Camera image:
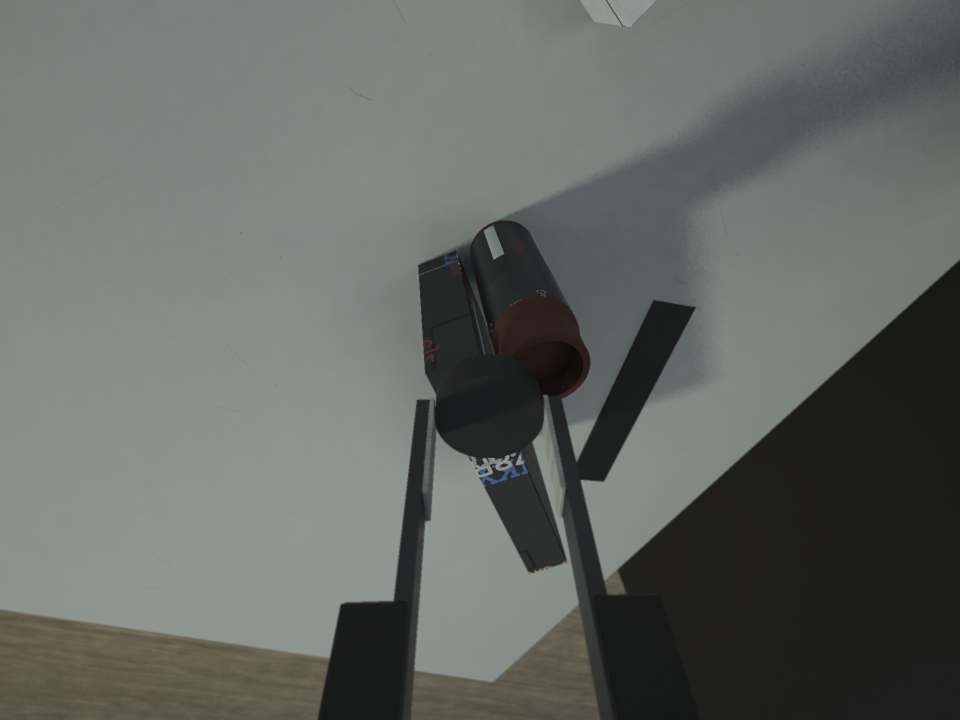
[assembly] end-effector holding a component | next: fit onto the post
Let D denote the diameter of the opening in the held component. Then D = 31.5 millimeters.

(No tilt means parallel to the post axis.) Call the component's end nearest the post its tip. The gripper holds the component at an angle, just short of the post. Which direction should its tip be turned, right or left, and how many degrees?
Left, 6 degrees

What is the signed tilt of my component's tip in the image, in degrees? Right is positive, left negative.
6°

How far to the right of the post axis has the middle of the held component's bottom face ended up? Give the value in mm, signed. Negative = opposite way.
-22.4

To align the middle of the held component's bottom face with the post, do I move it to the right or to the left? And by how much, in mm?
22.4 mm right
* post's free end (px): [548, 370]
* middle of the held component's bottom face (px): [488, 396]
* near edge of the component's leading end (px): [473, 355]
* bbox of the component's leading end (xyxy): [436, 353, 539, 434]
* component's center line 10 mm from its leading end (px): [489, 415]
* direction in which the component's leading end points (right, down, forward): [-0.02, -0.58, 0.82]
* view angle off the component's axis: 39°
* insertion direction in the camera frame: [-0.12, -0.57, 0.81]
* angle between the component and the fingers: 0°
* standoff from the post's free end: 8.5 mm
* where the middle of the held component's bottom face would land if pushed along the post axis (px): [484, 380]
